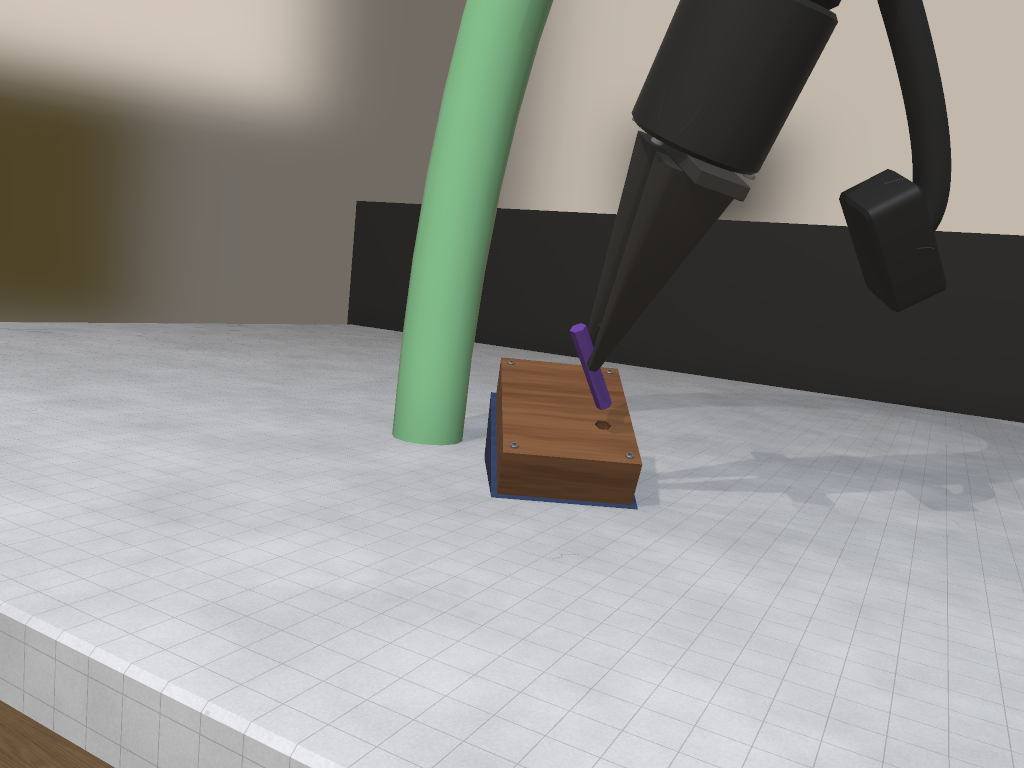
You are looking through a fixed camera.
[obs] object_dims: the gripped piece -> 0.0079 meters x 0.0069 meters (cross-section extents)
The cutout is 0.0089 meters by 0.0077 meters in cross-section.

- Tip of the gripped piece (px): (604, 405)
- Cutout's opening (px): (602, 425)
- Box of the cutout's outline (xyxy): [594, 420, 611, 429]
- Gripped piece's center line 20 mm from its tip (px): (592, 372)
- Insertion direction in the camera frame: [-0.12, 0.83, 0.54]
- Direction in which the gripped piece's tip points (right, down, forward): [0.33, 0.79, 0.51]
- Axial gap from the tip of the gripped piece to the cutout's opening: 17.5 mm
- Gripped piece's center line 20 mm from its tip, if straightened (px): (612, 370)
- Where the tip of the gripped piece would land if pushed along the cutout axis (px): (597, 434)
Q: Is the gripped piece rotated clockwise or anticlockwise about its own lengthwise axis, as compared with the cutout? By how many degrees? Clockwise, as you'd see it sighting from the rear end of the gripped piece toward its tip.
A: Anticlockwise, 4°
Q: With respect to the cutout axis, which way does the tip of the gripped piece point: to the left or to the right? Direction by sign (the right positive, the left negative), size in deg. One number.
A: 26
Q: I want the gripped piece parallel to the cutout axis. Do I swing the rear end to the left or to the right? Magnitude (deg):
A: Right, 26°
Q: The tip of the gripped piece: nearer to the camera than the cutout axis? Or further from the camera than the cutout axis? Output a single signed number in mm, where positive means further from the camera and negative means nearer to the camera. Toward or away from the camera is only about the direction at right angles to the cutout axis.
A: -8.9
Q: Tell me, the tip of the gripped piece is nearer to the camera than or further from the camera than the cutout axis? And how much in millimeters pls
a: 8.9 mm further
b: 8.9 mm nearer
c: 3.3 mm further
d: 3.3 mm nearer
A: b
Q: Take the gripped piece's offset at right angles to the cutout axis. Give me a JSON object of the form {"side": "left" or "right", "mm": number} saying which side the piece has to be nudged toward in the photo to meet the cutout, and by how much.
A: {"side": "right", "mm": 1.6}
